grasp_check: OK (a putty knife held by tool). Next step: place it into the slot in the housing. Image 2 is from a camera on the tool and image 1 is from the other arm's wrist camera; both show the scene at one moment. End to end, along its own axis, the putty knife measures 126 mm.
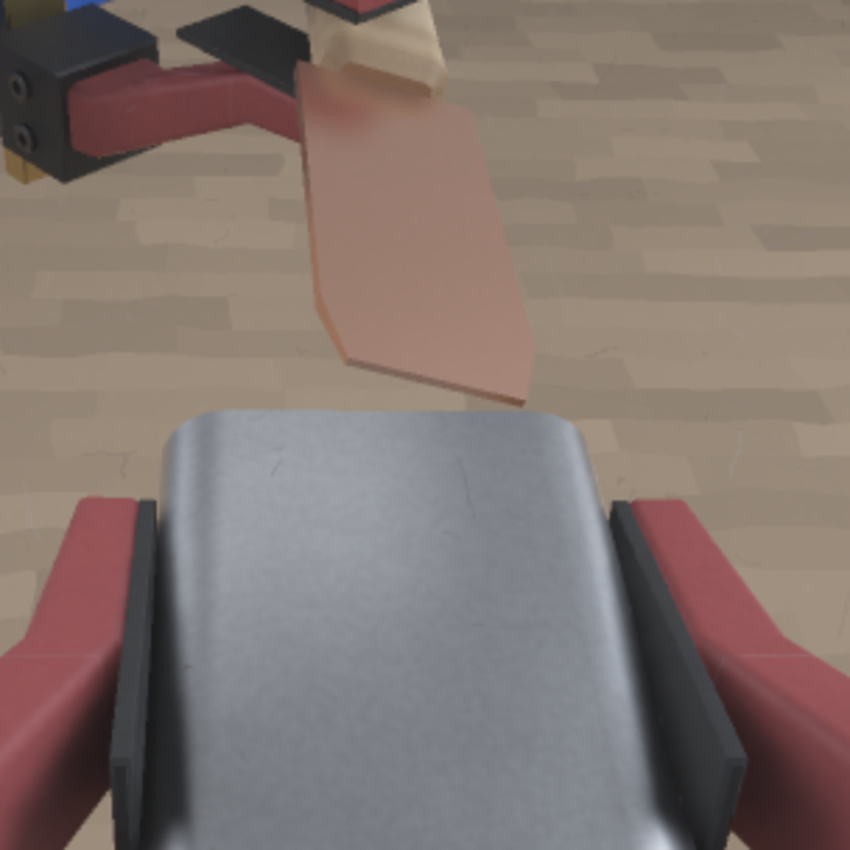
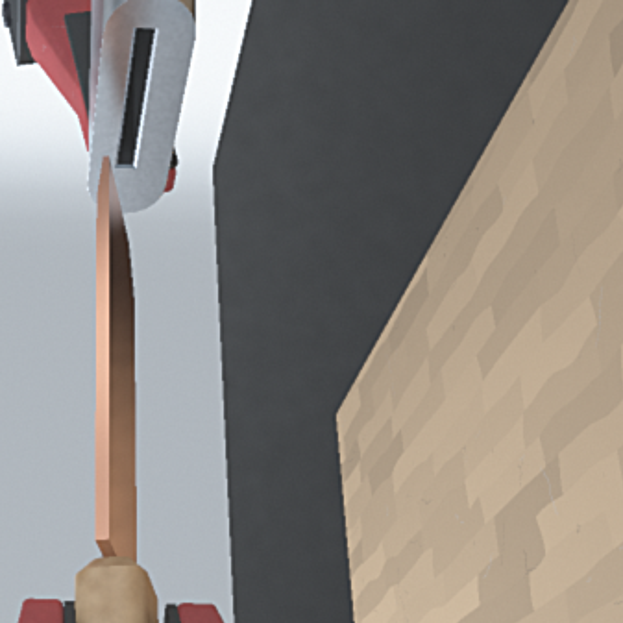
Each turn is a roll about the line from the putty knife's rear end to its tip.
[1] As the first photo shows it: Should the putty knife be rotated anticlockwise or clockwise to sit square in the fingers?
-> anticlockwise

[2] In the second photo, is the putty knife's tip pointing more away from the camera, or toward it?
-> away

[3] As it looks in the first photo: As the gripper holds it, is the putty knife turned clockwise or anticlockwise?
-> clockwise

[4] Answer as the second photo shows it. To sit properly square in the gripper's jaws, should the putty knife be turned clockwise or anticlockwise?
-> clockwise

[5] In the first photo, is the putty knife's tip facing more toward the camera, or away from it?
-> toward
